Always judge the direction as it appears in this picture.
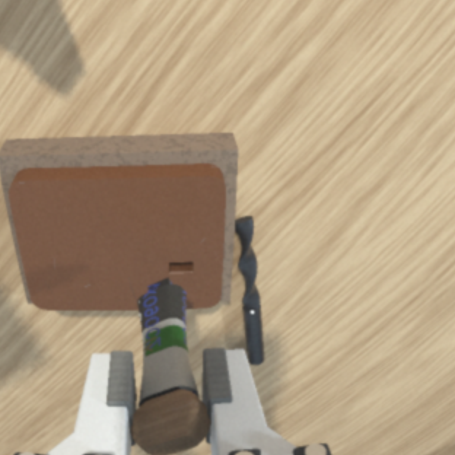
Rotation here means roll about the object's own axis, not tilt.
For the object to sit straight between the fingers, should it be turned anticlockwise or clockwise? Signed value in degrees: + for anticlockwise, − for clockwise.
-27

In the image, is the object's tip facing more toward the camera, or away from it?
Away

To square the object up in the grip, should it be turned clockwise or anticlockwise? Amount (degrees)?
Clockwise, 27°
